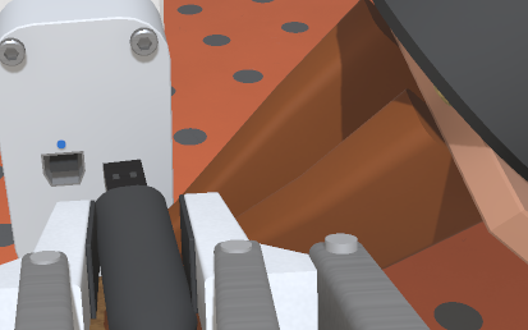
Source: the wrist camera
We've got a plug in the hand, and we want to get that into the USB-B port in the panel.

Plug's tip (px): (122, 175)
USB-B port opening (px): (63, 169)
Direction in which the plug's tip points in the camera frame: [-0.09, -0.54, 0.84]
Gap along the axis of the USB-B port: 13.1 mm
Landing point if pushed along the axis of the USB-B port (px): (118, 142)
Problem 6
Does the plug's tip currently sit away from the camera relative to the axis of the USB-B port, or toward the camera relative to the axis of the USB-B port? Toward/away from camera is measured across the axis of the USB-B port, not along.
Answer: Toward
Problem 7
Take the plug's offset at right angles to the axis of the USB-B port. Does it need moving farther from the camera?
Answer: Yes.
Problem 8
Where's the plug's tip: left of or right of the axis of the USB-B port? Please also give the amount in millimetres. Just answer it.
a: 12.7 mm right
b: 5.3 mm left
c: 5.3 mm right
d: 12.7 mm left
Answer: a
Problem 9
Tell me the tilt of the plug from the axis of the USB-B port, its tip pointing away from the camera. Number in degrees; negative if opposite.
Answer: 0
